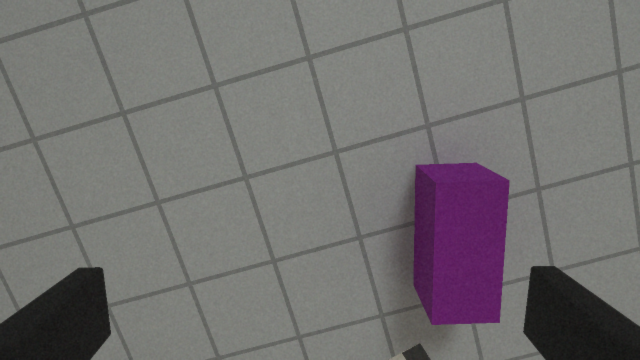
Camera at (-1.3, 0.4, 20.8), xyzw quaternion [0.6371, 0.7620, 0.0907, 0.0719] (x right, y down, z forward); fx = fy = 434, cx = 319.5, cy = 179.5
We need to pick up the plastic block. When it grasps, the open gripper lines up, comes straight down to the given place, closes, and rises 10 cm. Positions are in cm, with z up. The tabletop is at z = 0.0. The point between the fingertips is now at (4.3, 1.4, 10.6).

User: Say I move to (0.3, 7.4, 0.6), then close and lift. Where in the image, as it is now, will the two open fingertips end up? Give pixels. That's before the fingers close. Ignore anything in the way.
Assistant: (341, 140) and (573, 139)

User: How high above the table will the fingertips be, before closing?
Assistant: 0.6 cm

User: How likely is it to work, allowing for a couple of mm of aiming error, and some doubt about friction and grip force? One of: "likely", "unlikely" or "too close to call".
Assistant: unlikely

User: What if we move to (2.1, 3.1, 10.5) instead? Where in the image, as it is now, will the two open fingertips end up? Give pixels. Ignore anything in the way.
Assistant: (181, 234) and (613, 233)

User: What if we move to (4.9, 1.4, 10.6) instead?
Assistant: (105, 322) and (520, 320)

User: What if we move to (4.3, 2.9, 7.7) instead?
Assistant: (194, 265) and (529, 264)
